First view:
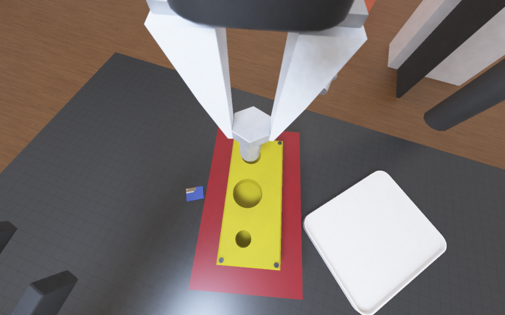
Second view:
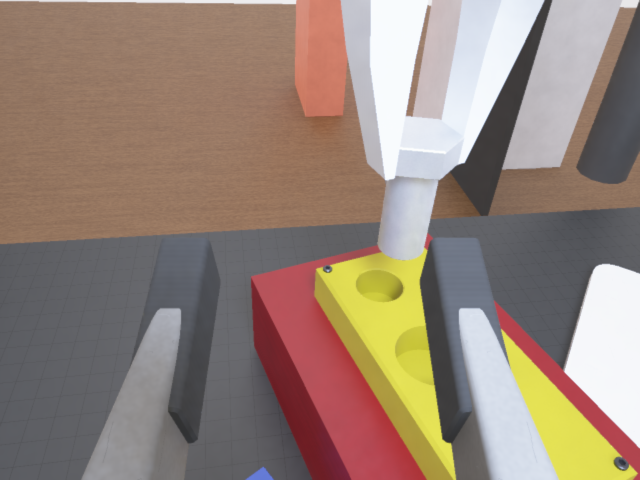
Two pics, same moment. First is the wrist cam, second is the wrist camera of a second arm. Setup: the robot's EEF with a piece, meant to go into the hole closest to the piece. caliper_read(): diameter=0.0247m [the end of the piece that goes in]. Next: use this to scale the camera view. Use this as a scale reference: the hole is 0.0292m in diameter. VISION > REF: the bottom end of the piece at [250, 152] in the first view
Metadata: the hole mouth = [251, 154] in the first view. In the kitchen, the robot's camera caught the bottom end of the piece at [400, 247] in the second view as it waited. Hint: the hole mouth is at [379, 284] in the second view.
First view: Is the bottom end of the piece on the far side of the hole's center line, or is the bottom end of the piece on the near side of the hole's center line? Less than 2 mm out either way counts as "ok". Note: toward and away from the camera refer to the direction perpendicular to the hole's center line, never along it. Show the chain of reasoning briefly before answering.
The first view: leading end at [250, 152], hole at [251, 154]
The second view: leading end at [400, 247], hole at [379, 284]
Let g be the gap along the axis, d the offset away from the first view's camera, and s the offset to the right in the first view
s ≈ -1.8 mm
In the first view it looks 2.2 mm out along the axis: 0.4 g + 0.92 d + 0.01 s = 2.2
In the second view it looks 21.6 mm out along the axis: 0.75 g + 0.53 d + 0.4 s = 21.6
Solving: g = 40.5 mm, d = -15.2 mm
Answer: near side
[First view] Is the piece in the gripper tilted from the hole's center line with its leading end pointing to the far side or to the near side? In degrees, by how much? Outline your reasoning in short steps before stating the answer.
If it were straight, the piece would be seen about 24° from end-on
It's seen about 24° from end-on
Its rear end leans 24 - 24 = 0°
Answer: 0°
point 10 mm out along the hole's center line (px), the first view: [251, 151]
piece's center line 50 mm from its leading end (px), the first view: [251, 132]
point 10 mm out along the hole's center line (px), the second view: [381, 272]
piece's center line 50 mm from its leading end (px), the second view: [414, 165]
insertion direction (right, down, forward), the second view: [-0.05, 0.79, 0.61]
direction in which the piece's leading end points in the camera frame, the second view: [-0.05, 0.79, 0.61]
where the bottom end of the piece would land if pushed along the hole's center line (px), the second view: [390, 301]
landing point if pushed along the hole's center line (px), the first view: [249, 164]
